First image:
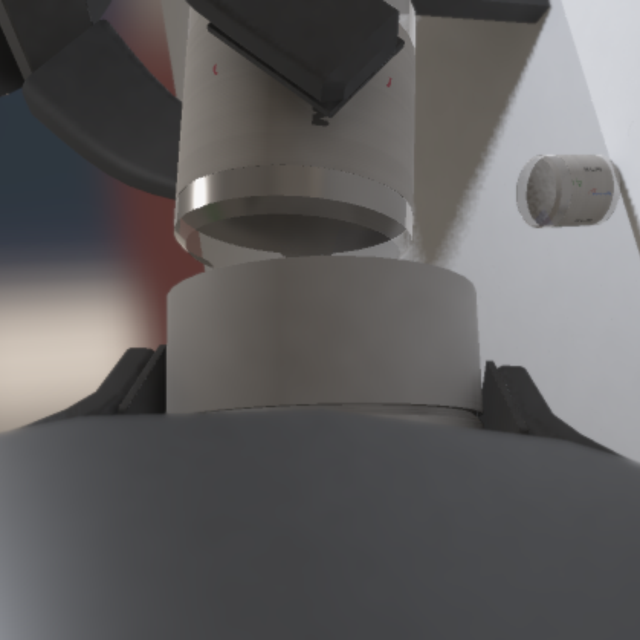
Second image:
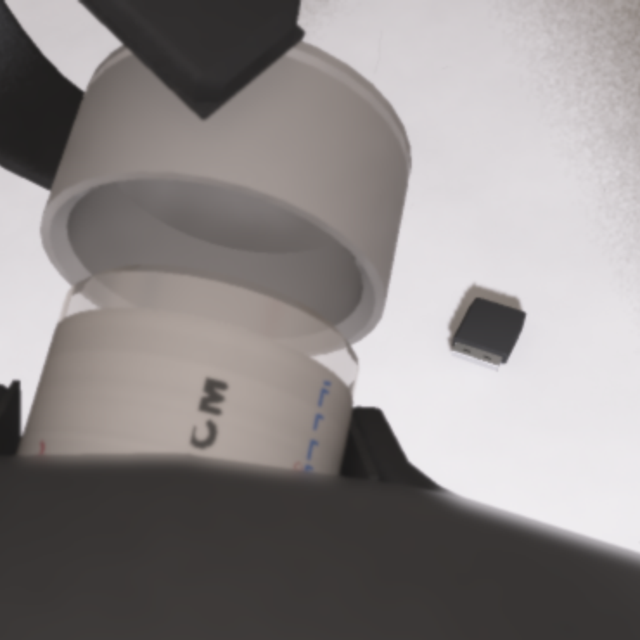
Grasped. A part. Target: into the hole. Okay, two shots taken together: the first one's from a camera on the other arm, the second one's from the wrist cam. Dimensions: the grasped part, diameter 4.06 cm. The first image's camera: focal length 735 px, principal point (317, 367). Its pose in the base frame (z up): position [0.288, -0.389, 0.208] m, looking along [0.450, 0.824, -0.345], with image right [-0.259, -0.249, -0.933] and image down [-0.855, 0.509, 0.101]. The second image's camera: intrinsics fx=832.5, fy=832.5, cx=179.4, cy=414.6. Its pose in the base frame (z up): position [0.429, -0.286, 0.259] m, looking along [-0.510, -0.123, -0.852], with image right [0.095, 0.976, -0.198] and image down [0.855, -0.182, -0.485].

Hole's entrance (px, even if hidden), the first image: (321, 302)
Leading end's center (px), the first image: (293, 253)
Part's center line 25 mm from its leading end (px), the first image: (299, 118)
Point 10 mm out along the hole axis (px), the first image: (319, 244)
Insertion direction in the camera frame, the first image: [0.02, 0.99, -0.16]
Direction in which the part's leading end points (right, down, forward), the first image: [-0.04, 0.99, -0.17]
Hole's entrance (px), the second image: (208, 281)
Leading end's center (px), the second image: (212, 329)
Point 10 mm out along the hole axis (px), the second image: (192, 343)
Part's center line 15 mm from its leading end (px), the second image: (186, 433)
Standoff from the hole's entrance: 9.3 mm
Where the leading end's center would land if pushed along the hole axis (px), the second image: (228, 270)
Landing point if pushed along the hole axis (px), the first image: (294, 306)
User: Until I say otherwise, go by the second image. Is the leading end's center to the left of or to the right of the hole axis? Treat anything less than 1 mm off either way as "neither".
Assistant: Right
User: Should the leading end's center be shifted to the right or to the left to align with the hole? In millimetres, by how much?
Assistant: Left, 2.3 mm
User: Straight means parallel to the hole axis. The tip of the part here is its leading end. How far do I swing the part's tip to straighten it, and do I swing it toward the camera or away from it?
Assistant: 3.4°, away from the camera
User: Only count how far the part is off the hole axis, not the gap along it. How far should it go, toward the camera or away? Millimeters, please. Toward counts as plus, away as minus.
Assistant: -4.6 mm
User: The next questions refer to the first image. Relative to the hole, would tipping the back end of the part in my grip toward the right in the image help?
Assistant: No
